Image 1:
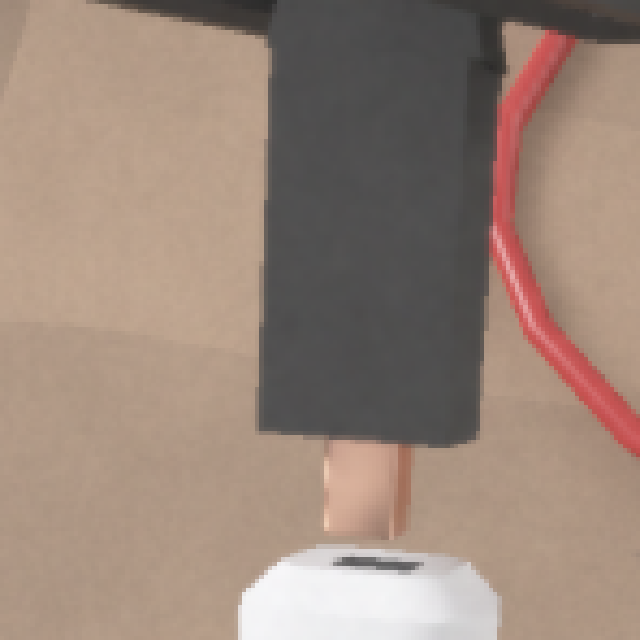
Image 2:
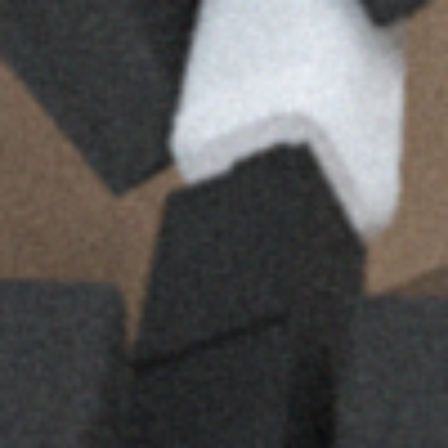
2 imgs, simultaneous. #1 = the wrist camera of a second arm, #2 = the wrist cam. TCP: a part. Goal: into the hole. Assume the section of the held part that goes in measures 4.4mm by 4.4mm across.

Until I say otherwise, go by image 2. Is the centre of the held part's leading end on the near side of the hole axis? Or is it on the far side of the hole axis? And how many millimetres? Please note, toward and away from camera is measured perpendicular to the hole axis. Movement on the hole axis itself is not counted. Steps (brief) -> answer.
Image 2: tip at (273, 178), hole at (273, 177)
Image 1: tip at (366, 533), hole at (378, 563)
Let g be the gap along the axis, d the offset away from image 2's camera, and s the offset to the right in image 2
s ≈ 0.0 mm
In image 2 it looks 0.1 mm out along the axis: 0.53 g + 0.85 d = 0.1
In image 1 it looks 1.8 mm out along the axis: 0.99 g + 0.09 d + 0.09 s = 1.8
Solving: g = 1.9 mm, d = -1.1 mm
Answer: 1.1 mm to the near side
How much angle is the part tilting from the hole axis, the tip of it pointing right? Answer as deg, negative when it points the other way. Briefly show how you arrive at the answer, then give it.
Tip at (273, 178)
20 mm back along its center line: (250, 337)
If it were straight, that would be at (250, 337)
The difference has a component of 0.0 px right
At about 15.15 px/mm, that's 0.0 / 15.15 = 0.0 mm
Its rear end leans asin(0.0 / 20) = 0° that way
Answer: 0
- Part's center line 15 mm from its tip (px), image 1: (379, 273)
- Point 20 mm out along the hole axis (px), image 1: (395, 218)
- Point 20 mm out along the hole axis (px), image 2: (250, 333)
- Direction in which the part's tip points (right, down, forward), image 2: [0.01, -0.62, 0.78]
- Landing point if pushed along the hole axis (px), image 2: (275, 165)
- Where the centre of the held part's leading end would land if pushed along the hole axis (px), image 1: (364, 564)
